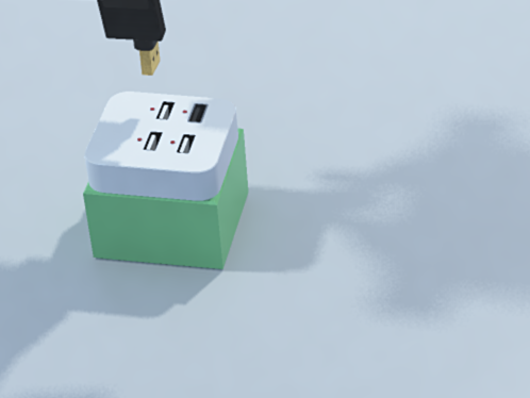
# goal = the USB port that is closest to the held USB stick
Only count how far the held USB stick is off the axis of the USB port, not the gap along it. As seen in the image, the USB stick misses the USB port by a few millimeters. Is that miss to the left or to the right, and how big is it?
To the left, 3.7 mm
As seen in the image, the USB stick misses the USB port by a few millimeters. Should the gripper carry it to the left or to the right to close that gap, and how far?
To the right, 3.7 mm
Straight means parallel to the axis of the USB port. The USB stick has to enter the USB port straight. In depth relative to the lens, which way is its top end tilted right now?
Away from the lens
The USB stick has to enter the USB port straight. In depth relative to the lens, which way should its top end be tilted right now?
Toward the lens
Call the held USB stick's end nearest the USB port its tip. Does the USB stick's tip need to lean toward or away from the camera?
It needs to lean away from the camera.
